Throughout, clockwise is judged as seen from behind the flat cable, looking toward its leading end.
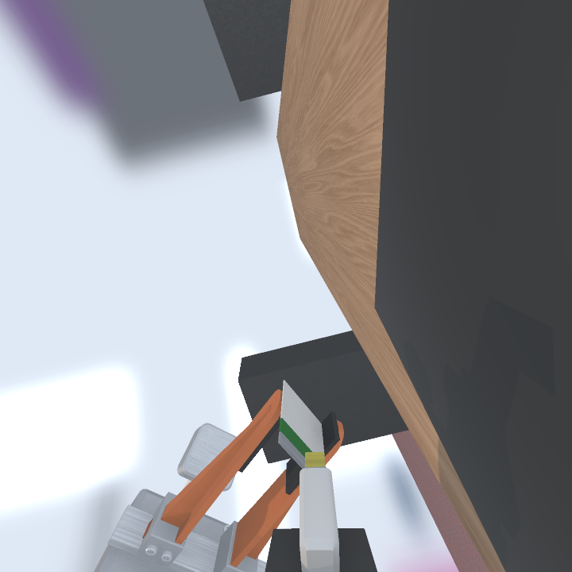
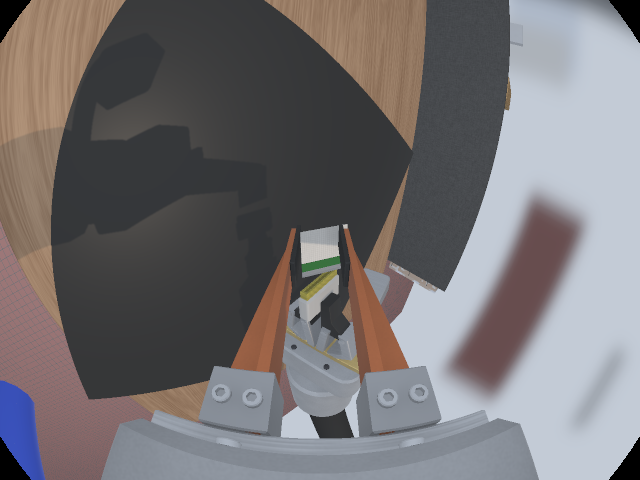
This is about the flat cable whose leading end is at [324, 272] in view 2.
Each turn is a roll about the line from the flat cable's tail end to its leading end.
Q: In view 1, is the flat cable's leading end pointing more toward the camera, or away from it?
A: toward
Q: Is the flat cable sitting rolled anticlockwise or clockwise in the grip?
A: anticlockwise
